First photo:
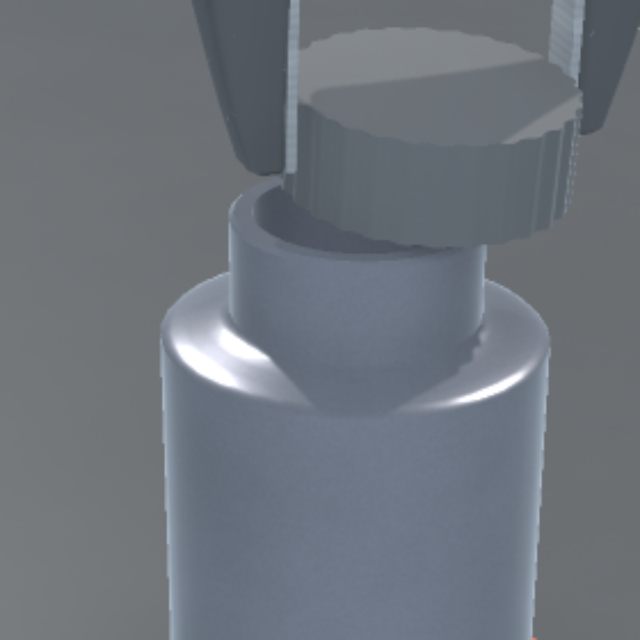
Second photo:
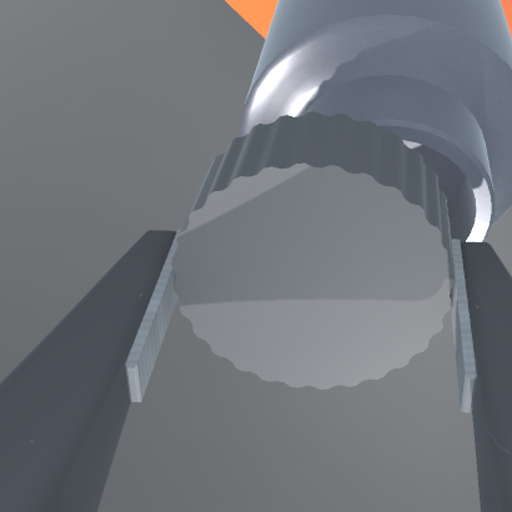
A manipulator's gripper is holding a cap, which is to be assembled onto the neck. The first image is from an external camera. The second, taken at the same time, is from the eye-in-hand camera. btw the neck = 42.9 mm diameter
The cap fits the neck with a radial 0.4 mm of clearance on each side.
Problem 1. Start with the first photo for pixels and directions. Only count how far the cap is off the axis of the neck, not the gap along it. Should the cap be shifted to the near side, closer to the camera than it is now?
Yes
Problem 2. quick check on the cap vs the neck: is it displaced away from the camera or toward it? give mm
away from the camera, 5.6 mm
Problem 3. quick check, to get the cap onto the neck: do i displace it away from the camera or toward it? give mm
toward the camera, 5.6 mm
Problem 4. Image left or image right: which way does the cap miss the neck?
Image right
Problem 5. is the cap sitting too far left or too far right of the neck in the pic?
too far right
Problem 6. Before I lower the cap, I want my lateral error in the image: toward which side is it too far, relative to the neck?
The right.
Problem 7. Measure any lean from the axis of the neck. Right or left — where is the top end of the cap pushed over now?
It is pushed over to the right.
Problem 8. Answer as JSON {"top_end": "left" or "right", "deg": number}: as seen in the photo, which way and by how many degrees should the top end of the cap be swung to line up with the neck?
{"top_end": "left", "deg": 3}
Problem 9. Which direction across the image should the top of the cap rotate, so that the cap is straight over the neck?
Left
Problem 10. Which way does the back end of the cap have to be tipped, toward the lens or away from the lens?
Away from the lens
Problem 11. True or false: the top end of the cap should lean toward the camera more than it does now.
False
